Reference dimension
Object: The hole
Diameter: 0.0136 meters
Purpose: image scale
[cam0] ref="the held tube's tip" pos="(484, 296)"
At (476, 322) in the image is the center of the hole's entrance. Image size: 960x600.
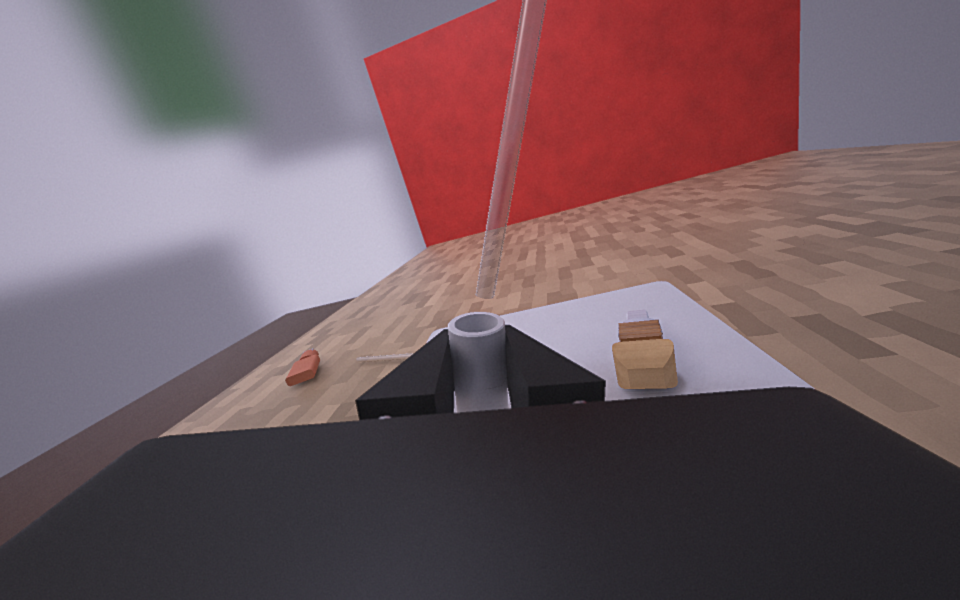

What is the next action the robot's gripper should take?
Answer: Swing the held tube's back end 12.6° left and 2.7° towards the camera, pivoting on its leading end. Shift the held tube 3.0 mm left and 6.3 mm away from the camera. Then slide it straight in.

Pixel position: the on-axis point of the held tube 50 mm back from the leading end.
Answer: (518, 95)

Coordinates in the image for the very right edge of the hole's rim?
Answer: (498, 321)

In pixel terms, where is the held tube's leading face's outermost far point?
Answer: (484, 293)

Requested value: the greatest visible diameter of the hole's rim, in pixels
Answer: 44 px

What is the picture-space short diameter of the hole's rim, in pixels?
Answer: 18 px

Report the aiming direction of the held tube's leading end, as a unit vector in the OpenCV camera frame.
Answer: [-0.16, 0.94, 0.30]

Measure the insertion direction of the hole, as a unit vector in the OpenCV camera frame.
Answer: [0.06, 0.93, 0.36]

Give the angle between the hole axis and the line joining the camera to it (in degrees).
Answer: 65.4°

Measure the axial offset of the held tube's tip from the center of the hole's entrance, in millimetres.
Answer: 10.9 mm

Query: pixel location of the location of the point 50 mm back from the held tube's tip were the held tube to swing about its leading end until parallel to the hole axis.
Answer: (471, 90)

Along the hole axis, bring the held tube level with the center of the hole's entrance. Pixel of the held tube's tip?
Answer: (486, 331)
